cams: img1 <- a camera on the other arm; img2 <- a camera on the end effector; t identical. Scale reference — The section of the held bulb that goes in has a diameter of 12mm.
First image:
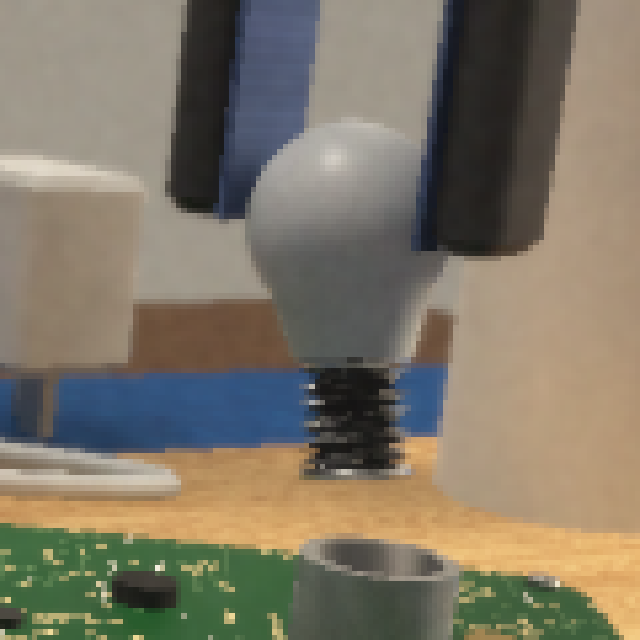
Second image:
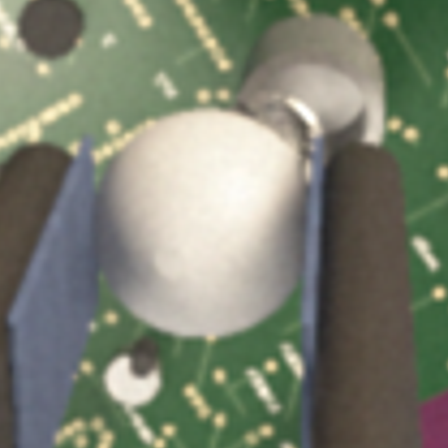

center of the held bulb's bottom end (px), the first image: (355, 477)
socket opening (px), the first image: (379, 558)
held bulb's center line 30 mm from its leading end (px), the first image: (347, 177)
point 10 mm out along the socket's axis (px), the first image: (393, 462)
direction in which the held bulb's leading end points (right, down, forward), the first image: [0.04, 0.99, 0.11]
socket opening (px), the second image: (309, 120)
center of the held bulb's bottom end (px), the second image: (271, 144)
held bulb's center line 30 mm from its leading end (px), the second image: (188, 240)
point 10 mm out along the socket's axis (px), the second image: (307, 153)
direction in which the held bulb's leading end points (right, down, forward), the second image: [0.20, -0.17, 0.96]
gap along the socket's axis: 7.7 mm
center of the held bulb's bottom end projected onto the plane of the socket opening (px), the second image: (274, 119)
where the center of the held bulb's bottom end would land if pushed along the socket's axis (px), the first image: (346, 549)

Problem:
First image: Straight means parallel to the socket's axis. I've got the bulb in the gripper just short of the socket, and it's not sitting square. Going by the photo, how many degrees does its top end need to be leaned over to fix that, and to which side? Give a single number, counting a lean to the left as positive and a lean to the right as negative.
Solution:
-9°

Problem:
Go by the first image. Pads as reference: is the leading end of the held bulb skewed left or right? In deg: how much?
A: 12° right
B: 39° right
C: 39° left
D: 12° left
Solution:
A

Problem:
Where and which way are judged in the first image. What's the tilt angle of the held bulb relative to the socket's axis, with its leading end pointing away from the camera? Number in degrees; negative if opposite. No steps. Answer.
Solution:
-9

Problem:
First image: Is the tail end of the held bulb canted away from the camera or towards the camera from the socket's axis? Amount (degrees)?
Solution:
away, 9°
